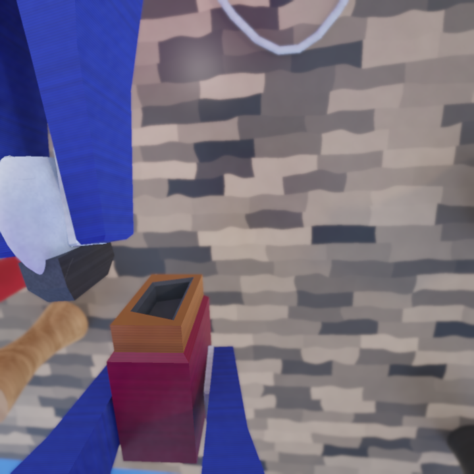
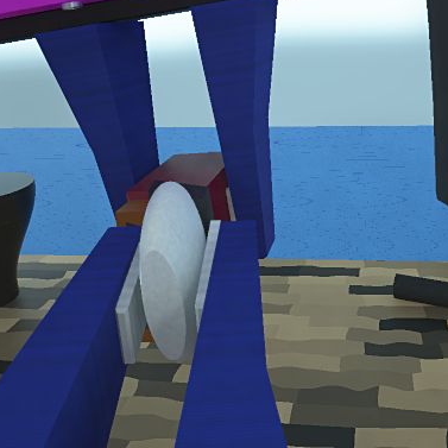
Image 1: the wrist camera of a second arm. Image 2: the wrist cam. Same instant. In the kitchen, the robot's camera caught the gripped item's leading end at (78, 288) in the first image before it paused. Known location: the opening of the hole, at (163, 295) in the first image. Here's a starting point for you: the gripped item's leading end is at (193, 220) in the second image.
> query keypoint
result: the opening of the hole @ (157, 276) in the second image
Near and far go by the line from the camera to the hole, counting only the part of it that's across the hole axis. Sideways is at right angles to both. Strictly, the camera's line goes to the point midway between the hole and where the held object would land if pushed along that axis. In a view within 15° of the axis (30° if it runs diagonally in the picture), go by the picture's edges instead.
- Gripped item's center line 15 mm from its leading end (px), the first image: (57, 222)
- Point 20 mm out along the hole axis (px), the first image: (156, 225)
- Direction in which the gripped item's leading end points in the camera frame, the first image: [0.19, 0.96, 0.20]
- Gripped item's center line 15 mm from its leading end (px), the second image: (179, 260)
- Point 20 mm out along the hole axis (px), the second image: (114, 331)
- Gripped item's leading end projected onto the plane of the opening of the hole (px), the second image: (208, 202)
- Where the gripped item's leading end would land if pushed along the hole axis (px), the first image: (85, 328)

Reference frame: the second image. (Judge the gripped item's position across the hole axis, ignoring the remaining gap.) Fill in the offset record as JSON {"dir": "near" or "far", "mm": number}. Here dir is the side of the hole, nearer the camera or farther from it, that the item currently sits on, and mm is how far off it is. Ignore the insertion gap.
{"dir": "near", "mm": 21.1}

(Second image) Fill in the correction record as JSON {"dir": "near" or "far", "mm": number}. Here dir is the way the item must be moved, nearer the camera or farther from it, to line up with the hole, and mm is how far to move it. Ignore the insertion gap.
{"dir": "far", "mm": 21.1}

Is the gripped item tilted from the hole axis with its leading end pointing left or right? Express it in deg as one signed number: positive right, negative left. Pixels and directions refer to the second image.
-9.6

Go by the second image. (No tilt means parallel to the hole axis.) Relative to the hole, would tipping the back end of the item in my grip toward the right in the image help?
No

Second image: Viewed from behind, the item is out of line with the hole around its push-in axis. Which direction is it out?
Counterclockwise

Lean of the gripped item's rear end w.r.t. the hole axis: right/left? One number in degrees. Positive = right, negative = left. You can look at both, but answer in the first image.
-7.0
